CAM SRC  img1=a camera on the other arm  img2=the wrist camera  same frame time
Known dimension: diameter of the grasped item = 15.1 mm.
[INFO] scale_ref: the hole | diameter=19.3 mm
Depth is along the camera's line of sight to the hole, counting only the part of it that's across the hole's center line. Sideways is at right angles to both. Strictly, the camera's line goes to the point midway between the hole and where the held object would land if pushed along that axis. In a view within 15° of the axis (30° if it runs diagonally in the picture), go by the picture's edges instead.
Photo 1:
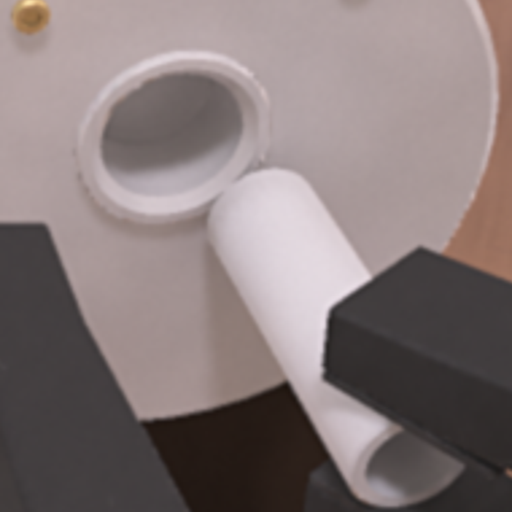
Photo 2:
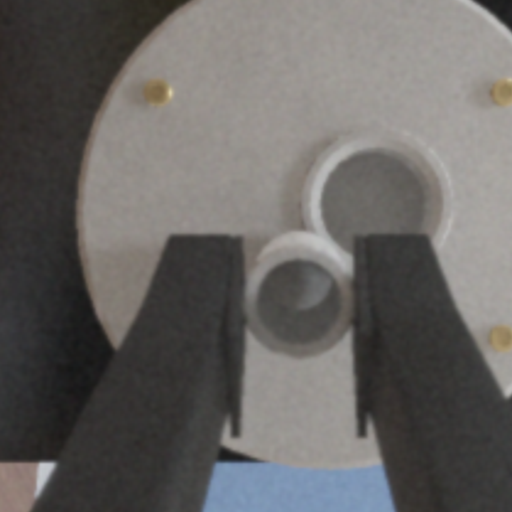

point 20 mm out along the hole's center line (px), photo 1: [220, 233]
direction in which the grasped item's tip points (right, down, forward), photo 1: [-0.18, -0.61, 0.77]
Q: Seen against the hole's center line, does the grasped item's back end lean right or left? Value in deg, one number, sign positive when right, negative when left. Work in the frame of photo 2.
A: 0.2
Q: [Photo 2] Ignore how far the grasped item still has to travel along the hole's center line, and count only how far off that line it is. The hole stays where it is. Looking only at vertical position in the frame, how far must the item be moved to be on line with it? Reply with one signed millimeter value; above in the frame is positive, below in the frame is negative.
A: +12.1 mm
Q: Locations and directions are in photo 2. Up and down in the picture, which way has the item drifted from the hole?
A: Down
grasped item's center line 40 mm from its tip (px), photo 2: [298, 296]
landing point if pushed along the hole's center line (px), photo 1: [258, 212]
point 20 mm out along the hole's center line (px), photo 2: [384, 200]
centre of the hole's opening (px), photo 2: [376, 204]
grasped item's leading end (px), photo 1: [260, 215]
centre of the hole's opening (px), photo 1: [175, 143]
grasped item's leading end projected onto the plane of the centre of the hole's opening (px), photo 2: [298, 276]
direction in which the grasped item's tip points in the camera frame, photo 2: [0.00, -0.09, 1.00]
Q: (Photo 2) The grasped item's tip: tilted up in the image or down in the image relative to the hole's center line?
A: up
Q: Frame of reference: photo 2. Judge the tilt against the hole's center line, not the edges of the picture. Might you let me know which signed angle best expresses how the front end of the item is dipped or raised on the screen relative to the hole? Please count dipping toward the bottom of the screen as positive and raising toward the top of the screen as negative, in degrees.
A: -2.2°
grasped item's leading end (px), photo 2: [298, 276]
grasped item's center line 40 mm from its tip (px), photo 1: [379, 407]
